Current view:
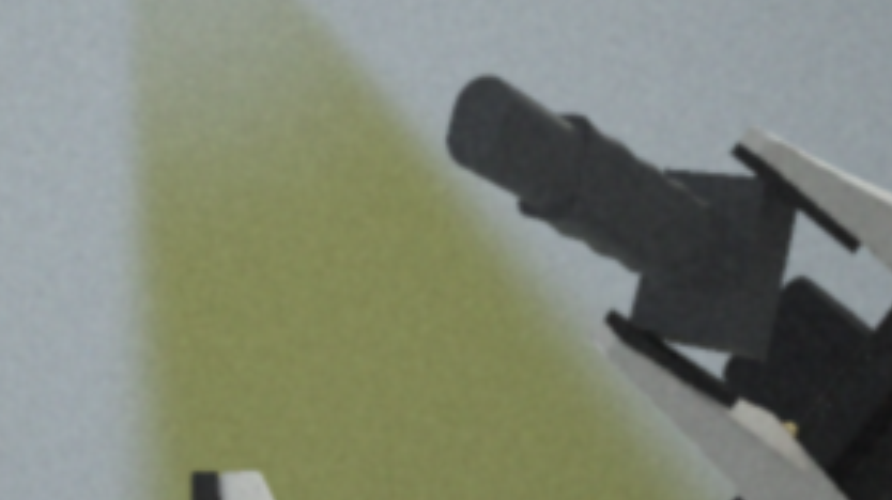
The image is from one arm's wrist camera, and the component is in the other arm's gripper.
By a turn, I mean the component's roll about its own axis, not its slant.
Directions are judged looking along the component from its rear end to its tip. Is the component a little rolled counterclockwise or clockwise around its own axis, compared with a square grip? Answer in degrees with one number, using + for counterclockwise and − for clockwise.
-29

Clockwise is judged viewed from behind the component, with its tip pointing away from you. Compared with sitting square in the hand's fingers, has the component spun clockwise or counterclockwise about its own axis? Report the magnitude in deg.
Clockwise, 29°

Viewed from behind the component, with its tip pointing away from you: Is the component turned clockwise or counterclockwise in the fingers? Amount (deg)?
Clockwise, 29°

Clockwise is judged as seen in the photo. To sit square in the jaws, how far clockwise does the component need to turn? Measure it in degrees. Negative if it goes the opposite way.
29
